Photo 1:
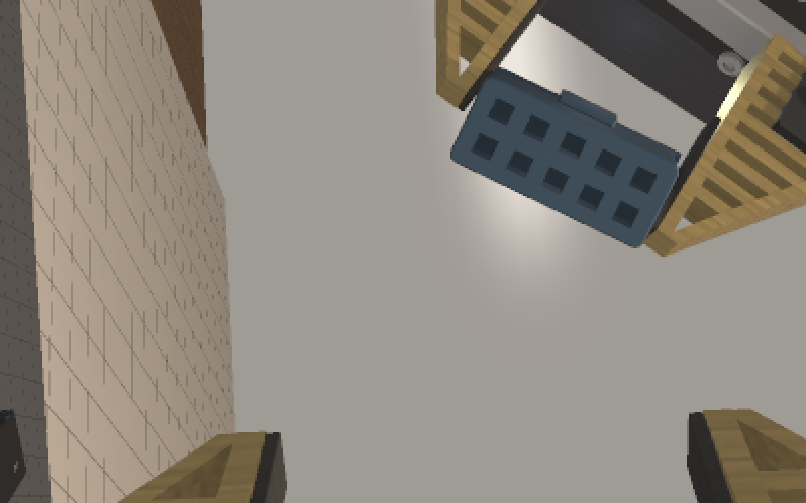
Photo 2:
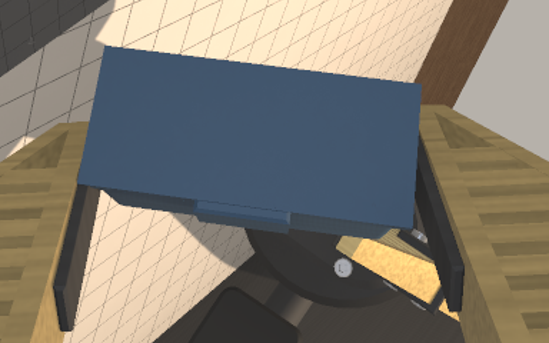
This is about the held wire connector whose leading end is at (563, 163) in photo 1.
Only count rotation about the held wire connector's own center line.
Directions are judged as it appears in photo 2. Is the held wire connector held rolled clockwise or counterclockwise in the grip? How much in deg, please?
clockwise, 10 degrees
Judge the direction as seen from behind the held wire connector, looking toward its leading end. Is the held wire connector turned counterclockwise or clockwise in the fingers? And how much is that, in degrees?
clockwise, 10 degrees
